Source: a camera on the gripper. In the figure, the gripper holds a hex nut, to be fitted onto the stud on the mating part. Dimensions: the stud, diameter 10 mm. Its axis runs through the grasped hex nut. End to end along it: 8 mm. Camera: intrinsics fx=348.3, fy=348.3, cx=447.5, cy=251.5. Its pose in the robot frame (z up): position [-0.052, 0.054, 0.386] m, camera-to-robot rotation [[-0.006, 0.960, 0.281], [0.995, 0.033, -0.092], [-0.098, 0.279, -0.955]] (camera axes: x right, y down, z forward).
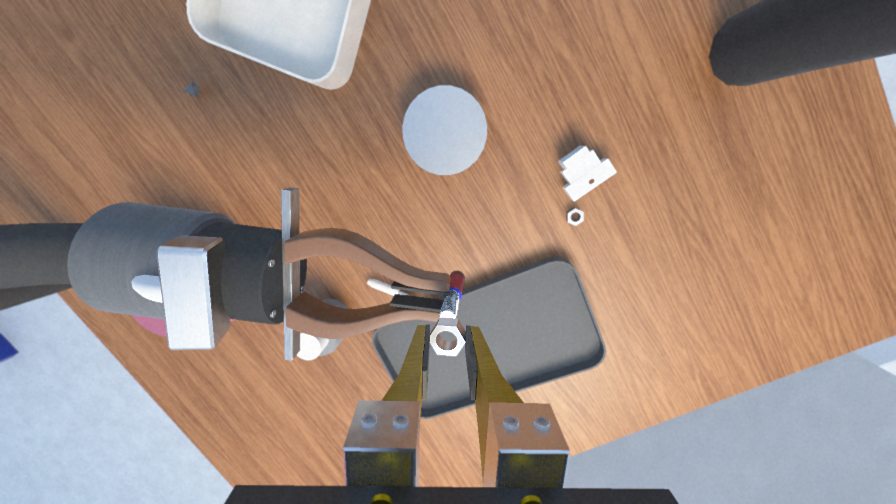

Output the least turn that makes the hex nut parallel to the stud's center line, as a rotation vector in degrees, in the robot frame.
[-2, -1, 0]
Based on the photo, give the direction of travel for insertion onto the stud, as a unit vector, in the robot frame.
[0.00, 0.01, -1.00]
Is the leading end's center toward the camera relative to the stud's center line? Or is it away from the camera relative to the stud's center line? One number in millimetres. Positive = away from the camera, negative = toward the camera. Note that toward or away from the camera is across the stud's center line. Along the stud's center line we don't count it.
-7.9
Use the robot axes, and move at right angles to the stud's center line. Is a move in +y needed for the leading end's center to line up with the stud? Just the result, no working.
no
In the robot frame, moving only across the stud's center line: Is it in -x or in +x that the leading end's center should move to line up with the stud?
+x
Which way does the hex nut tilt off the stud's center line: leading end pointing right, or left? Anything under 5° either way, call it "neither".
neither
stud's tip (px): x=447, y=317
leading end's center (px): x=449, y=331
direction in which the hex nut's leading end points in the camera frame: [0.15, -0.28, 0.95]
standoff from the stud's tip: 29.5 mm
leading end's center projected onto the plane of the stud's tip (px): x=454, y=307
